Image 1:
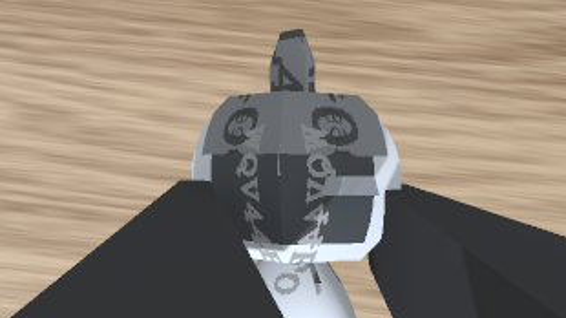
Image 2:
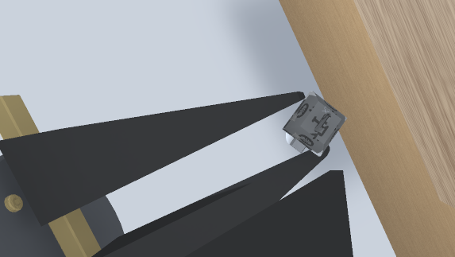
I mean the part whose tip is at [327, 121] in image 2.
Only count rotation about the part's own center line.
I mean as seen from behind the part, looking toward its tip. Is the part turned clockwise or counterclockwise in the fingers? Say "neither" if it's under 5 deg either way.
clockwise

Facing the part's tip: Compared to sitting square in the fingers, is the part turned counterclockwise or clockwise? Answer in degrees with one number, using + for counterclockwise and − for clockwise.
27

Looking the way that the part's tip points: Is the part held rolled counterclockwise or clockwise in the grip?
clockwise

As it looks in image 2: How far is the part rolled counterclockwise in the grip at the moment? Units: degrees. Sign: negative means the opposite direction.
27
